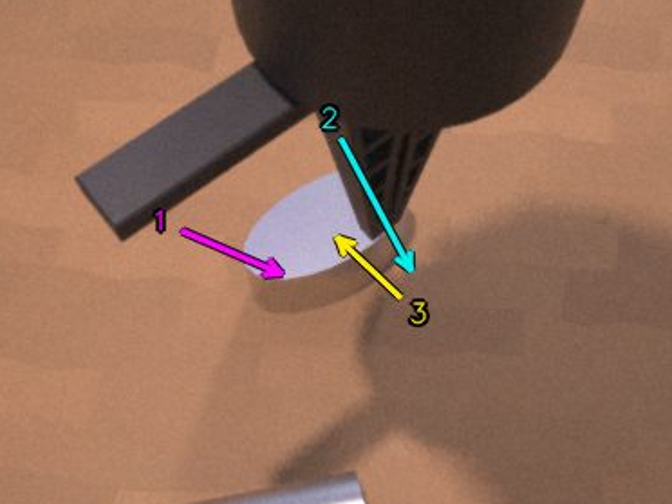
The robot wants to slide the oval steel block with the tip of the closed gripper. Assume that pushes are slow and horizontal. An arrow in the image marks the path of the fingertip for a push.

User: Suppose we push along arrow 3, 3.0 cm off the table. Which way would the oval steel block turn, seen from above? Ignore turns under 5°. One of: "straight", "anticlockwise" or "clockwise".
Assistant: straight
